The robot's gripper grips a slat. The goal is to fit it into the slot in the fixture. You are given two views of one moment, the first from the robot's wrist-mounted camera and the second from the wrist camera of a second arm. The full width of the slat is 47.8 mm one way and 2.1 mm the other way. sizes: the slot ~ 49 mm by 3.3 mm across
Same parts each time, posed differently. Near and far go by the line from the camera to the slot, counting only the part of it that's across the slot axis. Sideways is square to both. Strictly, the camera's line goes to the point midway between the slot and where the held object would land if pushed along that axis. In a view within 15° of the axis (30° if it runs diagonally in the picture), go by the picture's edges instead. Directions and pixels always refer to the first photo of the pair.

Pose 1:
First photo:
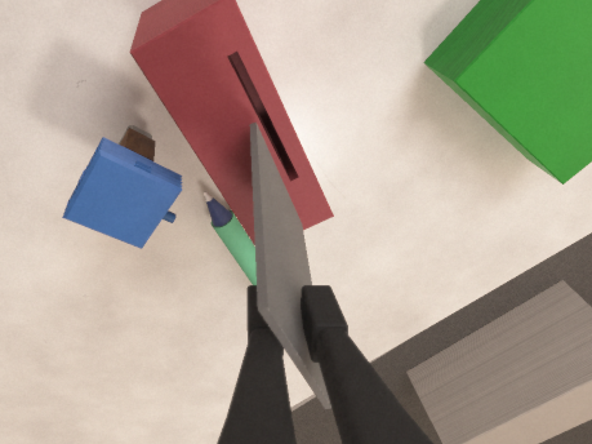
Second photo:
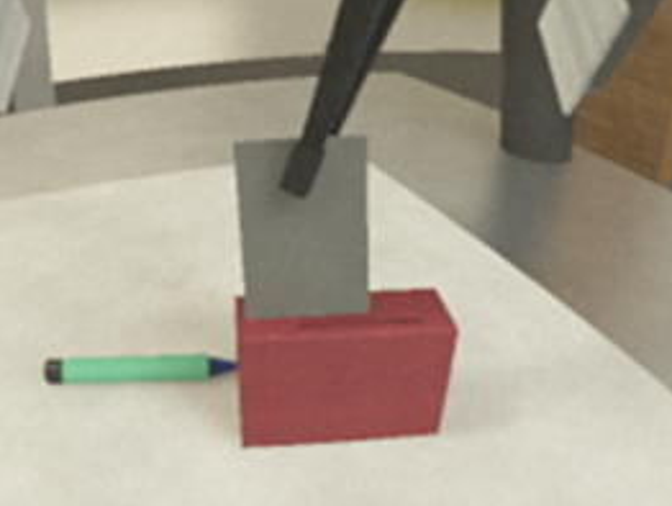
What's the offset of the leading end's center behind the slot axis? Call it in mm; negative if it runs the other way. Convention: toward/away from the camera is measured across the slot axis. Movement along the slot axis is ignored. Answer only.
+21

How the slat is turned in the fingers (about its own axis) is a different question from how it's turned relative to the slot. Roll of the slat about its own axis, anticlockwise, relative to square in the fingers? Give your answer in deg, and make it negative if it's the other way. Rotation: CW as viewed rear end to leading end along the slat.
+23.2

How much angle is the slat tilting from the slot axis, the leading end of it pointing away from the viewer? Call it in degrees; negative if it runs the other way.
-3.1

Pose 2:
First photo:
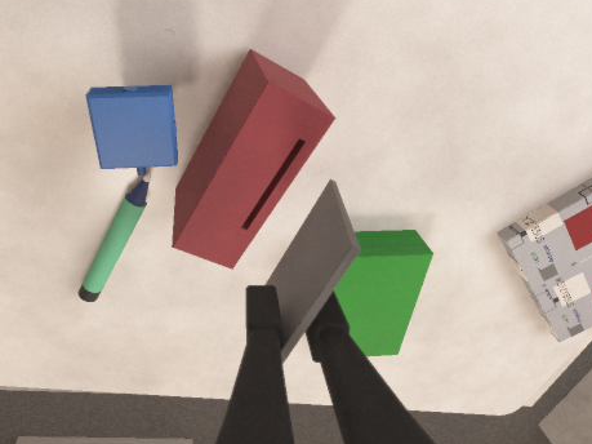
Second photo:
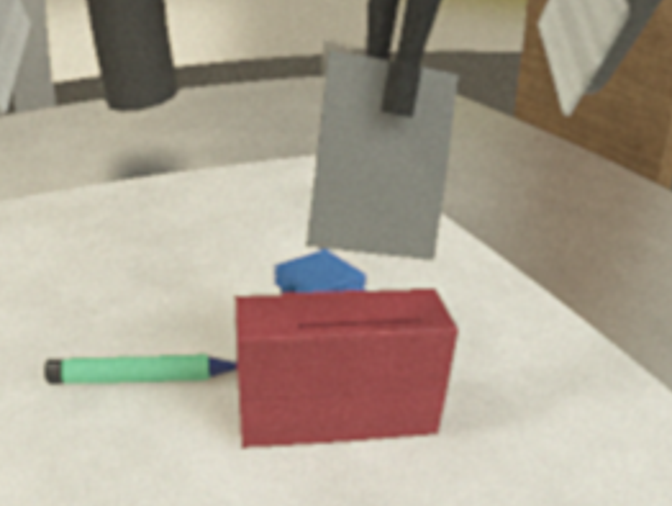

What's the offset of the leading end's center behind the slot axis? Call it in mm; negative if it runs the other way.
+4

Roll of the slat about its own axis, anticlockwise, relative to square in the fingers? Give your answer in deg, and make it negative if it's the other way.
-27.9

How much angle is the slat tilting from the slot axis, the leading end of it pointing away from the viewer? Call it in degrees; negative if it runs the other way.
+20.8

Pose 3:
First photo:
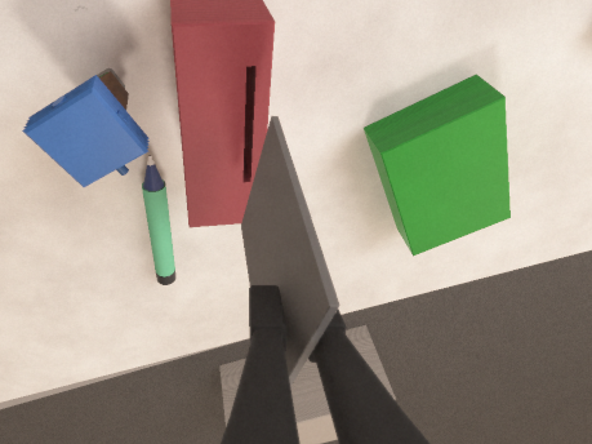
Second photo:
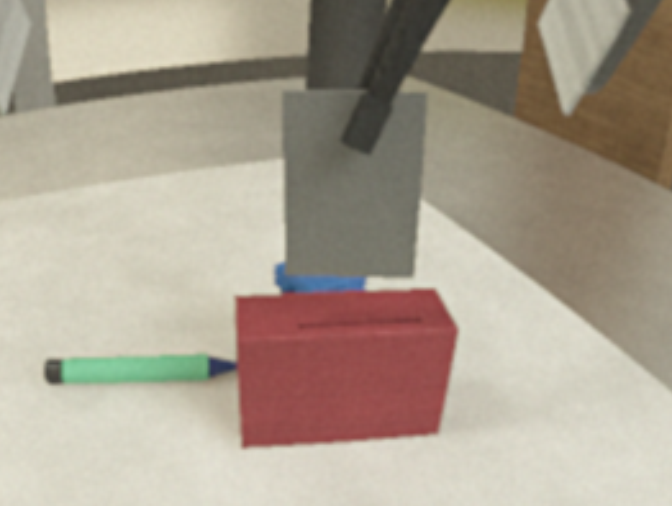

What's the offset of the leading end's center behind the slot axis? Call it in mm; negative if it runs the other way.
+5

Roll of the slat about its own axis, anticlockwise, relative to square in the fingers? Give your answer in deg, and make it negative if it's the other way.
-11.0

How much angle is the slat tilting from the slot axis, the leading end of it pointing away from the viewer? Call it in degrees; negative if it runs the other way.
-0.8

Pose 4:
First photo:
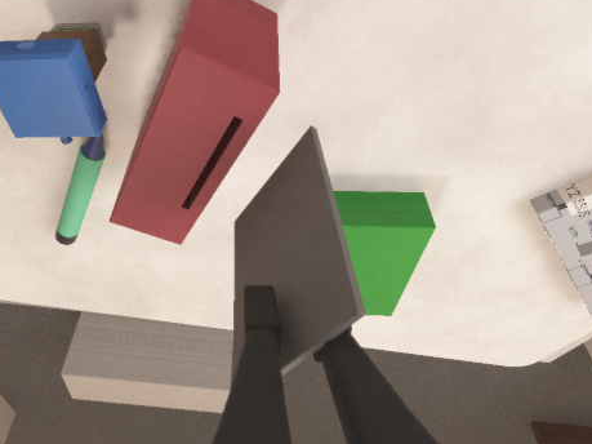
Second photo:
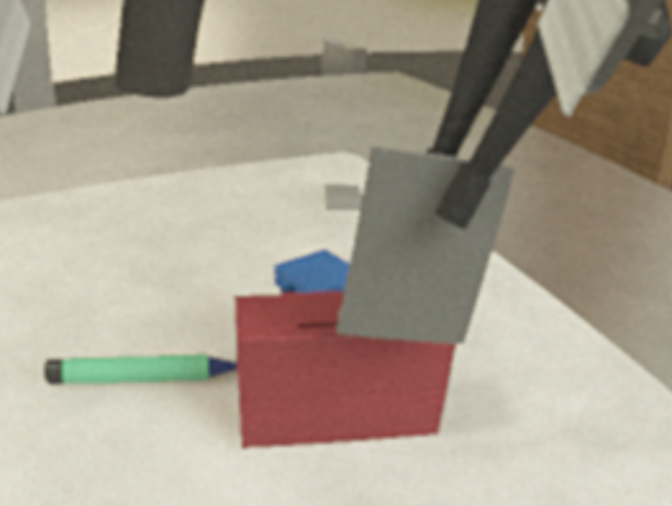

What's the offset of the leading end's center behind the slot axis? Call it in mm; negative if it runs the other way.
-2

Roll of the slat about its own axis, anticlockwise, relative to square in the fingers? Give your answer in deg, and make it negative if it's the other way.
-30.3

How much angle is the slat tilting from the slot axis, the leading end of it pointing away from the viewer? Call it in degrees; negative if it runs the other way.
+5.9
